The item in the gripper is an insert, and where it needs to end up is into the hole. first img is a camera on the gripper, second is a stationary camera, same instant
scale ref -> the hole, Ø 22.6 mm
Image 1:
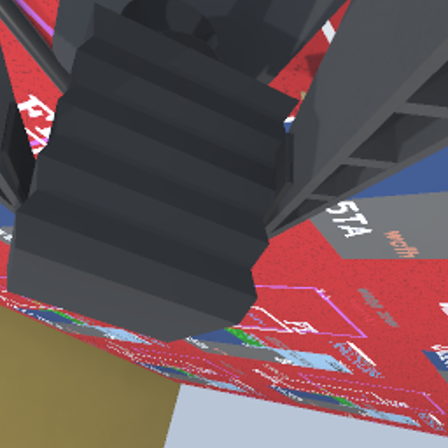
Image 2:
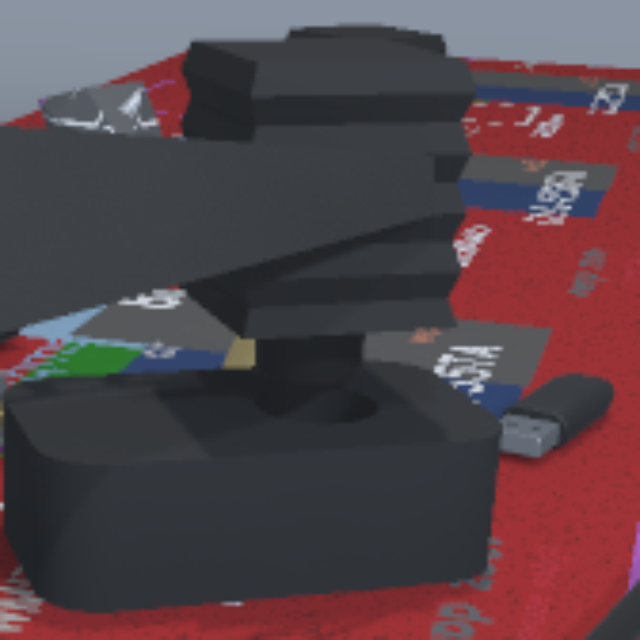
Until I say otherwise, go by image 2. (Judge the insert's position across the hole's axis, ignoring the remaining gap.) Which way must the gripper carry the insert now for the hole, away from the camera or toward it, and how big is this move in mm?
Toward the camera, 4.0 mm.
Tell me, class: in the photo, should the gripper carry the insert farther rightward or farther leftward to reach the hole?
It should carry it farther rightward.
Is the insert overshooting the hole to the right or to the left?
left
